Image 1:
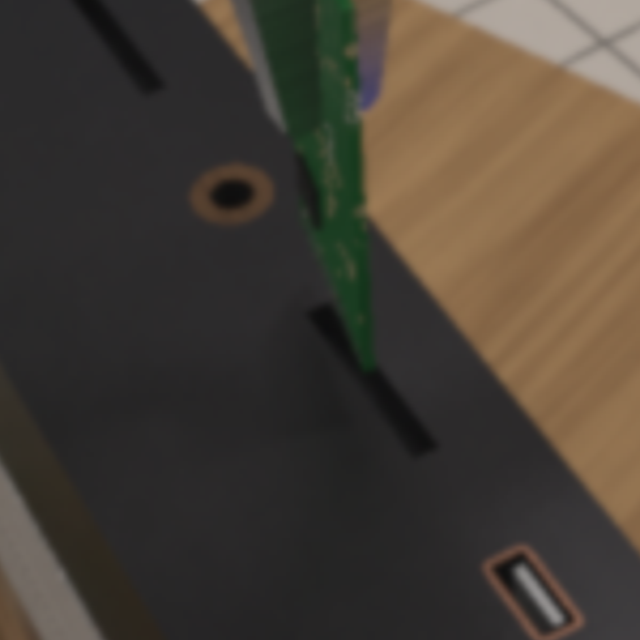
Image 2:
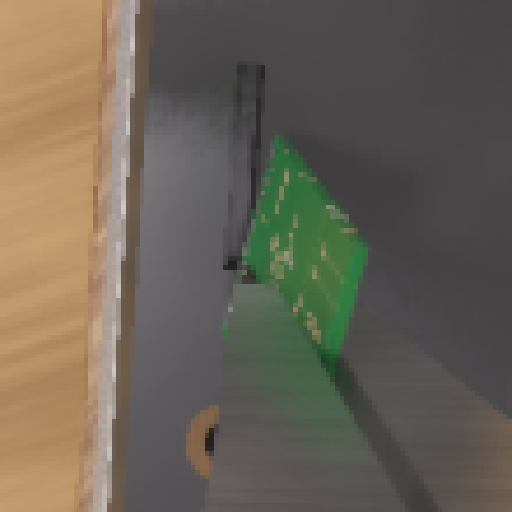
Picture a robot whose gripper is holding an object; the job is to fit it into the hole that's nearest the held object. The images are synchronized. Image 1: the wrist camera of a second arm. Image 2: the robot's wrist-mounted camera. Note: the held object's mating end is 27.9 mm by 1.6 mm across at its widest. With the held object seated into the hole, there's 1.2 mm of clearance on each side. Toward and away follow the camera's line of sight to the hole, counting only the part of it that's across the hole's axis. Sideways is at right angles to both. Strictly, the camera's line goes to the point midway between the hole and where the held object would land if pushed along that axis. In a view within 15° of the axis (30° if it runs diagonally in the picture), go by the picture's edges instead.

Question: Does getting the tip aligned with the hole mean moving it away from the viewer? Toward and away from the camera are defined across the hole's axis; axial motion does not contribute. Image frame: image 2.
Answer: no
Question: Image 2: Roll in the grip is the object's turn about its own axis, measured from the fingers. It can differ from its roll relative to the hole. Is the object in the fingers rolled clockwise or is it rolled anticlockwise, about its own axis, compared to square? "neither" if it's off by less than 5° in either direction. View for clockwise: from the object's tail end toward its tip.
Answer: clockwise
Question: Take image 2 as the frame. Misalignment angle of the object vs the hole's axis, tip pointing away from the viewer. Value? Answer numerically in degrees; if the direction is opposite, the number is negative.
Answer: 1
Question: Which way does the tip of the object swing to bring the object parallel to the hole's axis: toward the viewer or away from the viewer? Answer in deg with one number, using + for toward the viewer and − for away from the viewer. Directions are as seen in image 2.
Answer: 1
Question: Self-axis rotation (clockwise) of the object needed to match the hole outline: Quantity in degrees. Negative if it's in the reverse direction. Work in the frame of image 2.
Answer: -11
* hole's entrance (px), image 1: [370, 377]
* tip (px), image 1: [337, 293]
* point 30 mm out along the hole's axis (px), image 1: [357, 212]
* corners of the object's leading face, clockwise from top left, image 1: [301, 222], [312, 219], [375, 368], [363, 372]
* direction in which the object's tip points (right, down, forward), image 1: [0.06, 0.59, 0.81]
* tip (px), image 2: [253, 234]
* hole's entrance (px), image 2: [244, 168]
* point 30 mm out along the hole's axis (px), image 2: [273, 223]
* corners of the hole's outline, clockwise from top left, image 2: [237, 62], [265, 64], [251, 271], [224, 270]
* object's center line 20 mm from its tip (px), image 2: [273, 275]
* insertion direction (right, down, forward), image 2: [-0.02, -0.11, 0.99]
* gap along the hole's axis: 10.2 mm
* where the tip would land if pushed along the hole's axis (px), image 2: [245, 215]
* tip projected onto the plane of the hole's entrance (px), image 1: [341, 346]
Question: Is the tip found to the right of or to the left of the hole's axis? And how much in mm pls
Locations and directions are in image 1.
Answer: left, 3.4 mm
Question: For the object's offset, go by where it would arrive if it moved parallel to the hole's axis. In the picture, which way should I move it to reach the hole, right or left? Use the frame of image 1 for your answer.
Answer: right
